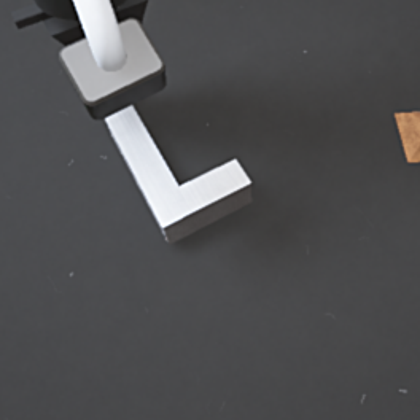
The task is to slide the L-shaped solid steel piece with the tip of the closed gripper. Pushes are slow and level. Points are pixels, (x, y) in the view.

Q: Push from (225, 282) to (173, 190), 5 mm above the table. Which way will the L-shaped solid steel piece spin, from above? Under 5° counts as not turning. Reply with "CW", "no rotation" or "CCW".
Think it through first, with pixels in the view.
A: In the view, it goes mostly up.
The center of mass is at (167, 177). Projected to the push's height, it's at (169, 182).
The push's line passes through the center of mass.
Pushing up, through the center of mass, slides it with almost no turn.
Answer: no rotation
